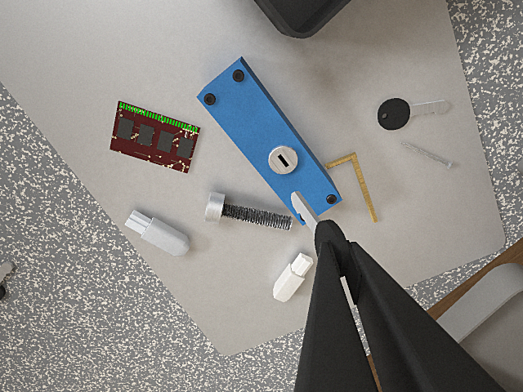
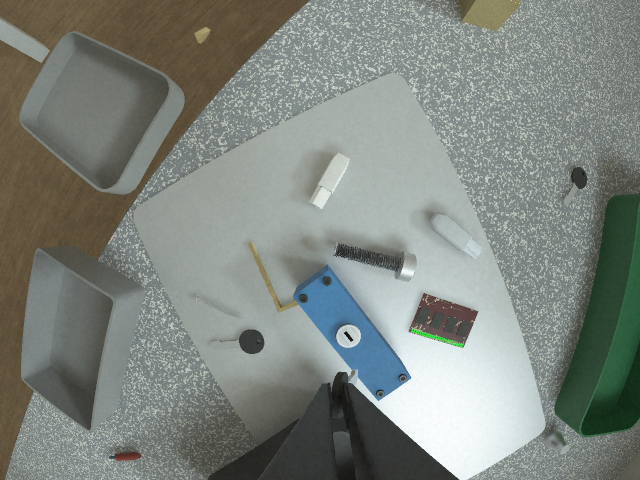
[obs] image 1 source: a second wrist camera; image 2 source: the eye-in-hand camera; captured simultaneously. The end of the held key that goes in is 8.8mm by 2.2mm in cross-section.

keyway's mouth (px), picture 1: (283, 160)
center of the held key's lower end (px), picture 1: (293, 195)
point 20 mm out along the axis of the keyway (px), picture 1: (286, 172)
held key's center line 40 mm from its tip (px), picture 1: (334, 253)
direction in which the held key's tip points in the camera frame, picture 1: [-0.31, -0.54, 0.78]
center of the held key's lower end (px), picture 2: (356, 374)
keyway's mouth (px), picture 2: (348, 336)
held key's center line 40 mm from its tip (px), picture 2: (338, 396)
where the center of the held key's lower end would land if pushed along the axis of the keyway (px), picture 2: (348, 340)
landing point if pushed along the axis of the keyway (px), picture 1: (283, 155)

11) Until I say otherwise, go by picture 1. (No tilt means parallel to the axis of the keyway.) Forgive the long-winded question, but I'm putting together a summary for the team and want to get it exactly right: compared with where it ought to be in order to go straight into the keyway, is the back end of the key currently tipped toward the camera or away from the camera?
Away

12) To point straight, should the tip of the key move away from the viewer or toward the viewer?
away

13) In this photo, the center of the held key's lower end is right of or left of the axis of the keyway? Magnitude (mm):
right, 0.9 mm

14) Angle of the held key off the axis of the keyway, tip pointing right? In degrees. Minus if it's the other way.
-14

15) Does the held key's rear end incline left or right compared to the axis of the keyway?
right

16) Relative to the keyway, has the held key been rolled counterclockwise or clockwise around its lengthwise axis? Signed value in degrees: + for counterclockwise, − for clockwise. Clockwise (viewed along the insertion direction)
-37

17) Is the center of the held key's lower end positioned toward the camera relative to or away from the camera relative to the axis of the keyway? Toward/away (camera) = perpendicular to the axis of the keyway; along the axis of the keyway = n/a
toward

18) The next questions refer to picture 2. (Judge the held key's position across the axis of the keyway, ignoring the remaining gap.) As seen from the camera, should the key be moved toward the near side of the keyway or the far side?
near

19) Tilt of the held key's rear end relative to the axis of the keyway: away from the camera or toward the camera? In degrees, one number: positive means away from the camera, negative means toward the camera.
-13

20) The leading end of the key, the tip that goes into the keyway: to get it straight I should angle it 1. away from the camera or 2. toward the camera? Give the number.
2
